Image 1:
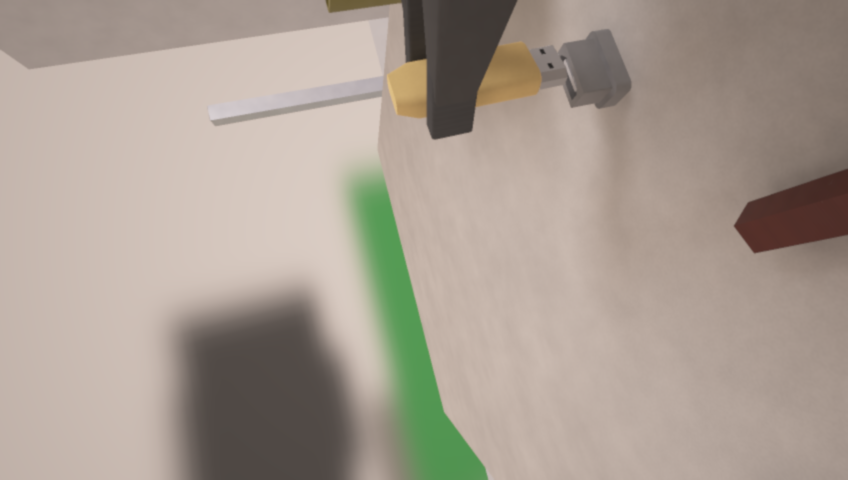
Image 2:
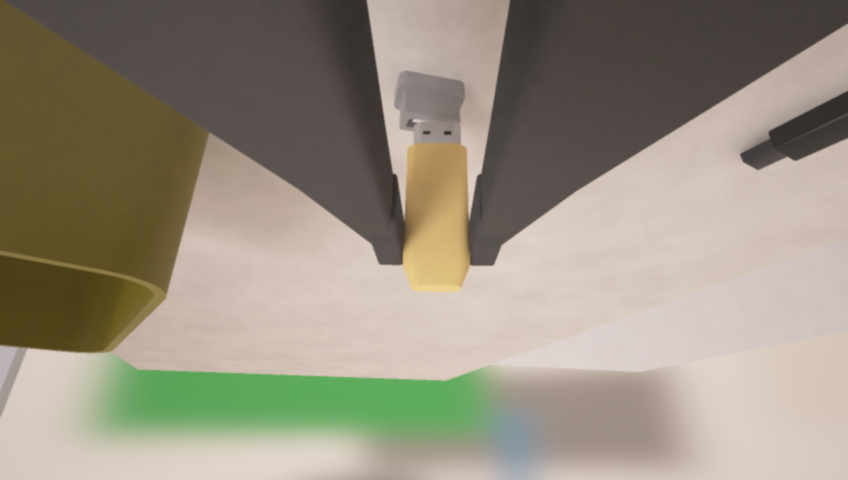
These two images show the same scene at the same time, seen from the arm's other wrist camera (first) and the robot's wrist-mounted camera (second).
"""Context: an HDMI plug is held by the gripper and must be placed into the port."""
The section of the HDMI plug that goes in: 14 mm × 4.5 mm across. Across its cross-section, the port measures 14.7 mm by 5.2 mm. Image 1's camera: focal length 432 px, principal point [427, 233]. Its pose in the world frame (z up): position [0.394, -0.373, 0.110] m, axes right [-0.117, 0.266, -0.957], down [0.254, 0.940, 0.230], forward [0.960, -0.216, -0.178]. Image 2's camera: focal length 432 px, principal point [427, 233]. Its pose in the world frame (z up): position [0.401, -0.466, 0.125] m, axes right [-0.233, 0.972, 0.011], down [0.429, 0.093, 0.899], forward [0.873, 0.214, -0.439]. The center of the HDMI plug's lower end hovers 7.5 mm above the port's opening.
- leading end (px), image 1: [558, 62]
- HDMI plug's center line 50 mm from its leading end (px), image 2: [436, 286]
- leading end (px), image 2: [437, 125]
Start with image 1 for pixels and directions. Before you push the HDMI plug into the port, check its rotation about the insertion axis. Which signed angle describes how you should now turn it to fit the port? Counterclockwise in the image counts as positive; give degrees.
-15°
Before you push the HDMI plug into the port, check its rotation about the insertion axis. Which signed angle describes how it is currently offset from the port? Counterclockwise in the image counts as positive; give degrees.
+15°
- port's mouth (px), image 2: [429, 125]
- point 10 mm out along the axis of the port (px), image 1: [539, 81]
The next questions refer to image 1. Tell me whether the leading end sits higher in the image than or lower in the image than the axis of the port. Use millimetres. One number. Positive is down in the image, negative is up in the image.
-4.5
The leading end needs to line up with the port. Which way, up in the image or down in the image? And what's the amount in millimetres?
down, 4.5 mm
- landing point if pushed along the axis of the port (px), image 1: [580, 58]
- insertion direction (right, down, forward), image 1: [0.96, -0.23, 0.18]
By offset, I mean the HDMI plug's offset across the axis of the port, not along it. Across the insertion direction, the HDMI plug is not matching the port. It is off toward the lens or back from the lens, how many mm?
Toward the lens, 7.7 mm.
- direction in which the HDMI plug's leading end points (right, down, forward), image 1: [0.97, -0.23, 0.12]
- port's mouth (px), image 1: [567, 75]
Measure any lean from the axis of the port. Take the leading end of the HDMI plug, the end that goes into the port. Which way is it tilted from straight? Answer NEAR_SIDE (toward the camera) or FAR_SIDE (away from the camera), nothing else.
NEAR_SIDE
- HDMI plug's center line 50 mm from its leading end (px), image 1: [393, 94]
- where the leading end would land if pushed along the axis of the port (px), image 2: [436, 106]
